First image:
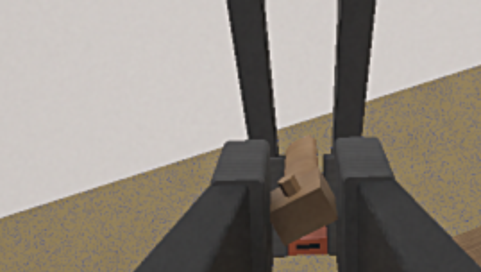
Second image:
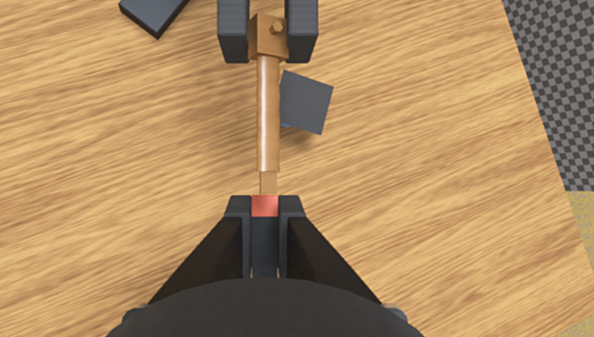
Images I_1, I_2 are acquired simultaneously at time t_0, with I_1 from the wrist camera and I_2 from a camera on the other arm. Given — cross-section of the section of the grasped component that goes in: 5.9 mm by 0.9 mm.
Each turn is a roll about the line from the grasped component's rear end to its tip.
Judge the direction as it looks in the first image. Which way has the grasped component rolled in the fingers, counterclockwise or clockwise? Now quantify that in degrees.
27 degrees counterclockwise
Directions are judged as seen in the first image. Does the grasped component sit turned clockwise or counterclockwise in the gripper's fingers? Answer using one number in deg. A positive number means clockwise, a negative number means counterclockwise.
-27
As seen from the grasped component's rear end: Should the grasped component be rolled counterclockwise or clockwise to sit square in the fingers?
Clockwise
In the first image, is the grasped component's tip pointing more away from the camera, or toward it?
Away
